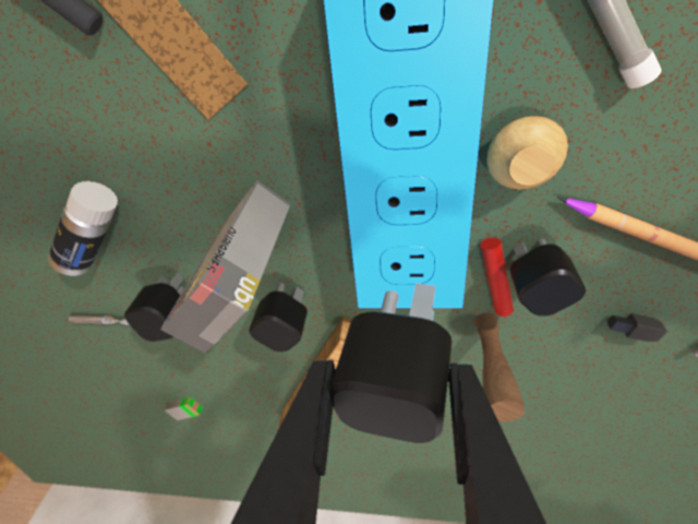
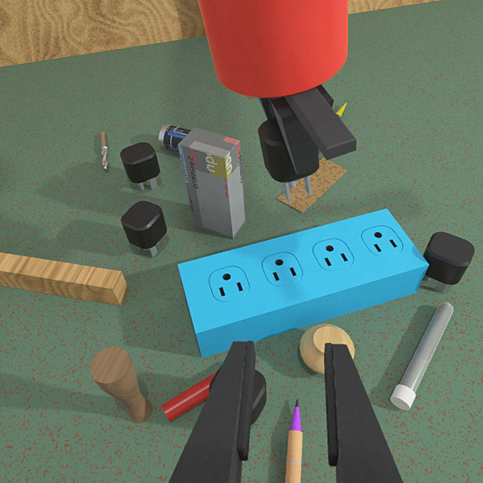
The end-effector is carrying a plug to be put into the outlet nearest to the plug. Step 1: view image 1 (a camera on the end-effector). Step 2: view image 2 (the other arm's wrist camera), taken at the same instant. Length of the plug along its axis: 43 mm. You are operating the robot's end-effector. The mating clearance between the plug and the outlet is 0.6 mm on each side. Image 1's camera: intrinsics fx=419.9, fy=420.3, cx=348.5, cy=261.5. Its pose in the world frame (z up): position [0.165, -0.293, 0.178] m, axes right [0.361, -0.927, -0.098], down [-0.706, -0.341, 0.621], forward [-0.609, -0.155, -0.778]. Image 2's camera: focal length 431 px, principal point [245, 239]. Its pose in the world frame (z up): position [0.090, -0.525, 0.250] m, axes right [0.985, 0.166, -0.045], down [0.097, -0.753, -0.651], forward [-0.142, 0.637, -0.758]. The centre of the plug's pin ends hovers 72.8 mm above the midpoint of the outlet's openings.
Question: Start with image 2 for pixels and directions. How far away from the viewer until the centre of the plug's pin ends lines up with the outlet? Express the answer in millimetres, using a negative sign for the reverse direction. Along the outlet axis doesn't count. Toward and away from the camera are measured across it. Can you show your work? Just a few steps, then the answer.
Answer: Image 2: leading end at [295, 191], outlet at [282, 268]
Image 1: leading end at [409, 296], outlet at [406, 201]
Let g be the gap along the axis, d the offset away from image 2's camera, and s the offset to the right in image 2
s ≈ 6.4 mm
In image 2 it looks 45.2 mm out along the axis: 0.6 g + 0.8 d - 0.01 s = 45.2
In image 1 it looks 30.9 mm out along the axis: 0.5 g - 0.34 d - 0.8 s = 30.9
Solving: g = 73.2 mm, d = 1.7 mm
=> -1.7
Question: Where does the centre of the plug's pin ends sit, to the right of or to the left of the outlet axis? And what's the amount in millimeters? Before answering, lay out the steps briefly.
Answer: Leading end at [295, 191], outlet at [282, 268]
Gap along the axis ≈ 72.8 mm
Pushed straight in, it lands at [291, 266]
Its miss has a component of 9.1 px to the right
Scale that way ≈ 1.41 px/mm
Offset = 9.1 / 1.41 = 6.5 mm
=> Right, 6.5 mm
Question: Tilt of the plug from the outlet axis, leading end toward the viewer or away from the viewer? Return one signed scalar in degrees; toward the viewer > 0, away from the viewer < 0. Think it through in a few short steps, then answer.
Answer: If it were straight, the plug would be seen about 47° from end-on
It's seen about 54° from end-on
Its back end leans 54 - 47 = 7° away from the viewer, so its leading end points toward the viewer
=> 7
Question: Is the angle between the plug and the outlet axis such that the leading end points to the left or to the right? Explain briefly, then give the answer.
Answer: Leading end at [295, 191]
20 mm back along its center line: [291, 163]
If it were straight, that would be at [297, 165]
The difference has a component of 6.0 px to the left
At about 1.81 px/mm, that's 6.0 / 1.81 = 3.3 mm
Its back end leans asin(3.3 / 20) = 9° that way, so its leading end points to the right
=> Right
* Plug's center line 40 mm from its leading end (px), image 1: [386, 409]
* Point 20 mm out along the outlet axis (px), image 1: [406, 225]
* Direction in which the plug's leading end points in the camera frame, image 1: [0.25, -0.70, 0.67]
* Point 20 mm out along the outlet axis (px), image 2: [282, 250]
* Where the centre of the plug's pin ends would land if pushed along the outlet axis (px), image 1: [407, 189]
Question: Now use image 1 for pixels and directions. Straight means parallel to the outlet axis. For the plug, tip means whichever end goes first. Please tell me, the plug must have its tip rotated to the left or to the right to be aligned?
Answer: To the left.
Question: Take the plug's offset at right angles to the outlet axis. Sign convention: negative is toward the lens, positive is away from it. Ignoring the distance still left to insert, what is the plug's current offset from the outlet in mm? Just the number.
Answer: -6.7
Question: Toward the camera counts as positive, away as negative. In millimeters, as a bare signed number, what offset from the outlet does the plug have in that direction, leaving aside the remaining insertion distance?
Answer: 6.7
